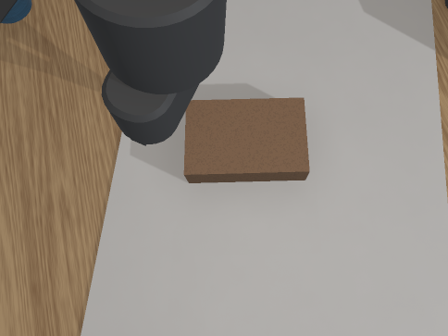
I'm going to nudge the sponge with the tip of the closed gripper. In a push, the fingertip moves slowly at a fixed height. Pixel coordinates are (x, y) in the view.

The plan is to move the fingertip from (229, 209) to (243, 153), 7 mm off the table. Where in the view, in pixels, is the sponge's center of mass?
(246, 140)

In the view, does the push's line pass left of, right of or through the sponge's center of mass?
Through it

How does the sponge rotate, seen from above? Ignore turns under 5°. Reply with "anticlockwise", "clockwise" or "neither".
neither
